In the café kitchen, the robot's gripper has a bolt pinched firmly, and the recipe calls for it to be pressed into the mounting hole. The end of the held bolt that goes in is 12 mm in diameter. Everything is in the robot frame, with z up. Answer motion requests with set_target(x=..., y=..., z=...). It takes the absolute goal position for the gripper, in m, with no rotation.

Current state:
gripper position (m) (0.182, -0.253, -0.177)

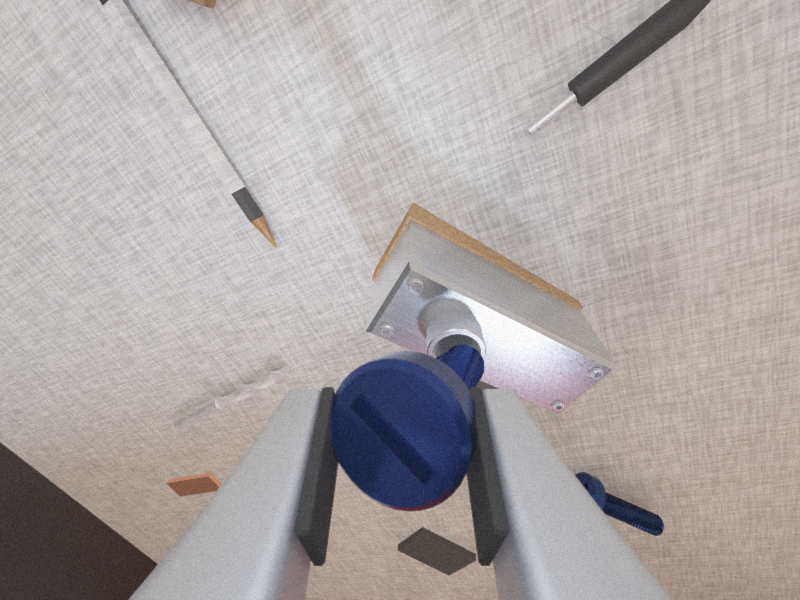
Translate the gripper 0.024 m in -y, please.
set_target(x=0.182, y=-0.277, z=-0.177)
